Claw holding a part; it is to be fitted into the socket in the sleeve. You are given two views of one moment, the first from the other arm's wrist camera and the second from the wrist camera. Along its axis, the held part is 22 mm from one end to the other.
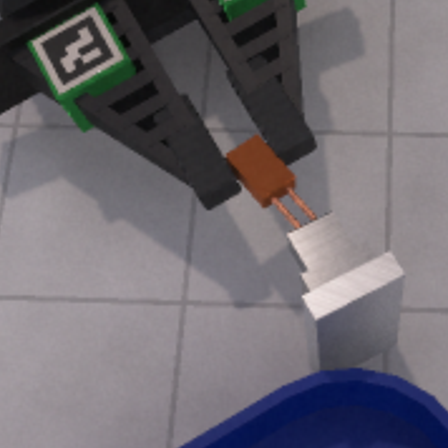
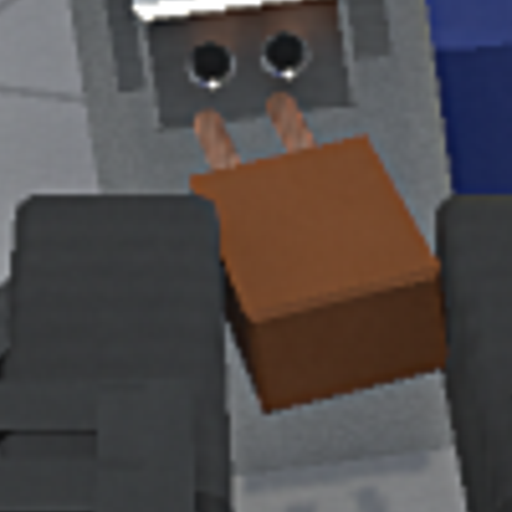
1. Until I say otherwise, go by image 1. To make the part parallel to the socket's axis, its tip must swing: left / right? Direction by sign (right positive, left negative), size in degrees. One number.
-9.5
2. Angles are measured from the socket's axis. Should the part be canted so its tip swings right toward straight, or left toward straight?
Left
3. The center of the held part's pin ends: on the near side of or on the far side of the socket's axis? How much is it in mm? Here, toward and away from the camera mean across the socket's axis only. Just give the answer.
far side, 1.9 mm
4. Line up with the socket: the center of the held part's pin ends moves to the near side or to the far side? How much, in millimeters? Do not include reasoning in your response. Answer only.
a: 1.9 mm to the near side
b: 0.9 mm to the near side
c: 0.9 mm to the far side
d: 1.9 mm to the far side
a
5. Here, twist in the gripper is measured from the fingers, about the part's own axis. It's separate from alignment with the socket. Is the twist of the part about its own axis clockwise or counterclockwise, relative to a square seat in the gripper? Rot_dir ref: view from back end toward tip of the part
counterclockwise
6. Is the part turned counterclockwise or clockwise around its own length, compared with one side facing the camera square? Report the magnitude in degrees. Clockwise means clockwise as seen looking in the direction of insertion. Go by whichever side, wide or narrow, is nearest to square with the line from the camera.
Can't tell exactly from this view: probably between 20.0° clockwise and 27.0° counterclockwise. I'd look again from closer, or from another side.
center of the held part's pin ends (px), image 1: [307, 224]
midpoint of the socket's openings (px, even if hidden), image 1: [309, 228]
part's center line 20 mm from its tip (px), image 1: [246, 155]
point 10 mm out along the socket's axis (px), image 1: [285, 188]
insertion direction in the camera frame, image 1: [0.47, 0.80, -0.37]
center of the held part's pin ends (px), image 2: [244, 115]
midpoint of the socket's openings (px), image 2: [248, 59]
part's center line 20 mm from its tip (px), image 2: [343, 322]
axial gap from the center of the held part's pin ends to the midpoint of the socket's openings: 1.9 mm
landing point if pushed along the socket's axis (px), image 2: [242, 97]
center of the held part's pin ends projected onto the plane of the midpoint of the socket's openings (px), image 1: [312, 231]
